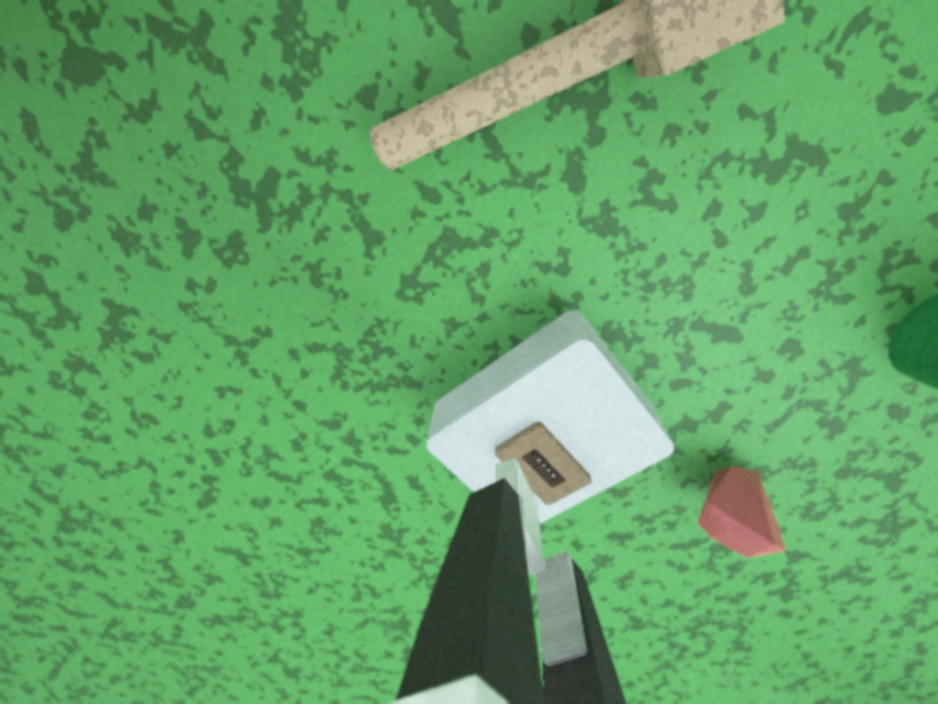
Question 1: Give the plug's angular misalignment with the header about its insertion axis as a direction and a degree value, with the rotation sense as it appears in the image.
clockwise 17 deg
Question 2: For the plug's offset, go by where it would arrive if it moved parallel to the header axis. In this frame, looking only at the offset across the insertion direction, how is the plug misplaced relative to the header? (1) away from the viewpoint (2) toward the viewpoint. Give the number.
2
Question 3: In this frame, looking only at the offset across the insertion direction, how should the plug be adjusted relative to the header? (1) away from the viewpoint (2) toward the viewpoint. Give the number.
1
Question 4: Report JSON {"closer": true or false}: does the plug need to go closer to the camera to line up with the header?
{"closer": false}
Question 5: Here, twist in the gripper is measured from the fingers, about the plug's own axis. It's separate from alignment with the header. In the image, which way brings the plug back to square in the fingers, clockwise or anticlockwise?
anticlockwise
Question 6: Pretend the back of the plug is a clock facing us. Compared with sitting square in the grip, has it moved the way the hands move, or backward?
It has moved the way the hands move, 12°.
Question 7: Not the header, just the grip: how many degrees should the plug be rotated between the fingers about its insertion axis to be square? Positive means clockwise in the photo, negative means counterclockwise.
-12°
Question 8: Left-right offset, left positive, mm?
7.4 mm
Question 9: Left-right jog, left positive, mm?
-7.4 mm
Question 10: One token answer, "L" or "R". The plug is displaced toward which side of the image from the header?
L
